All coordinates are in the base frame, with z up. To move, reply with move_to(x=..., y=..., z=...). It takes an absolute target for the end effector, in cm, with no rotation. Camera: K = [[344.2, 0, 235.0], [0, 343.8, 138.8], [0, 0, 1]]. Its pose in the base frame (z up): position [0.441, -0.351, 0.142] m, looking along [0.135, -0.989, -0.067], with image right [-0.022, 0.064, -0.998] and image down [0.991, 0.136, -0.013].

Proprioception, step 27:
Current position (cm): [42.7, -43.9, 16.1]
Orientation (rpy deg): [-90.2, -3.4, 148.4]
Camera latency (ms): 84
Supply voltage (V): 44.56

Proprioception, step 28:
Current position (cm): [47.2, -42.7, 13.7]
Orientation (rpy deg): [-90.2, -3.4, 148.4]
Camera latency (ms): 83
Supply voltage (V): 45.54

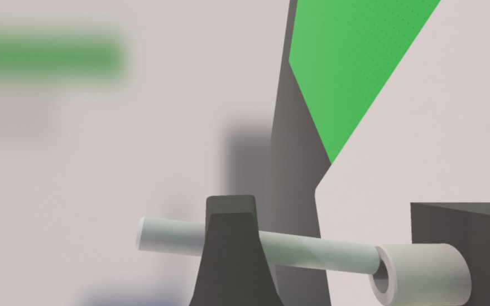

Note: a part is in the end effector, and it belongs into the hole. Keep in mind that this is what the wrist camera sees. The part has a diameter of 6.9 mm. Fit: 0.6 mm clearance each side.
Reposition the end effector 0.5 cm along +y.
move_to(x=47.2, y=-42.2, z=13.7)

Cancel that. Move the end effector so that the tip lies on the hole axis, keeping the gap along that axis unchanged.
move_to(x=47.5, y=-42.5, z=13.7)

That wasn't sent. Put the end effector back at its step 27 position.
move_to(x=42.7, y=-43.9, z=16.1)
